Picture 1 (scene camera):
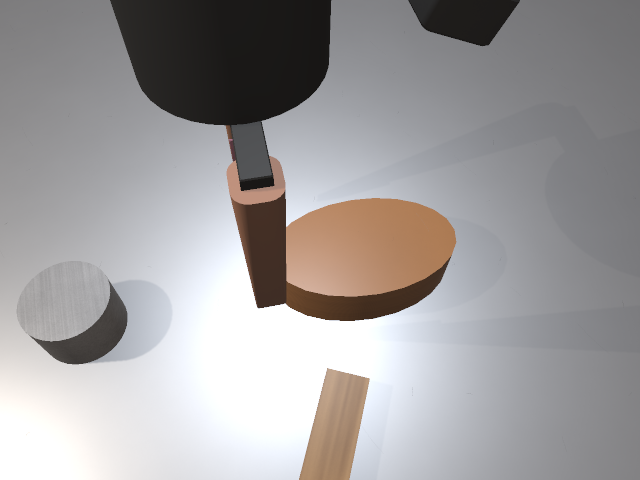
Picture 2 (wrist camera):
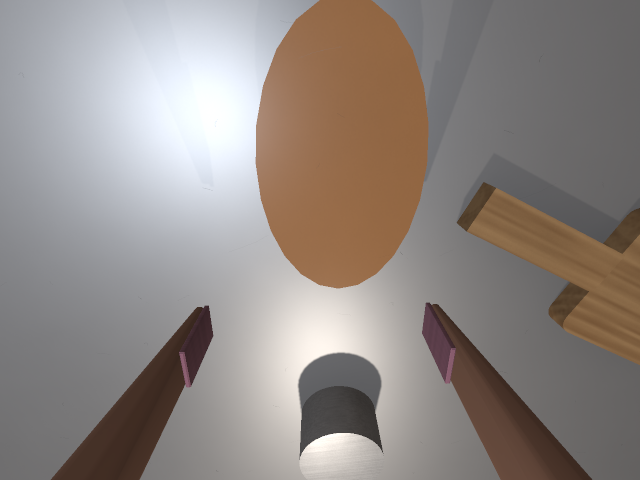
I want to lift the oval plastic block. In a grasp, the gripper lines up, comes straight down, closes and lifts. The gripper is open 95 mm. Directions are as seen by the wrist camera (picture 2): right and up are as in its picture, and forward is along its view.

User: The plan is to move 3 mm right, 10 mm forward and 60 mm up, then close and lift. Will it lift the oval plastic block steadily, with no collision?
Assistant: Yes.

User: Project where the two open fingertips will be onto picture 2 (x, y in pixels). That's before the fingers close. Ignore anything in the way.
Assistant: (224, 189) and (422, 188)

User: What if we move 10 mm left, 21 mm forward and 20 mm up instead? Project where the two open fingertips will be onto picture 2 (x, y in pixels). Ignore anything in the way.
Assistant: (204, 270) and (390, 268)

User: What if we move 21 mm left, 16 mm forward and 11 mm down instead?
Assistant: (178, 334) and (370, 332)

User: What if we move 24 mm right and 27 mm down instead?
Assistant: (265, 381) and (477, 378)
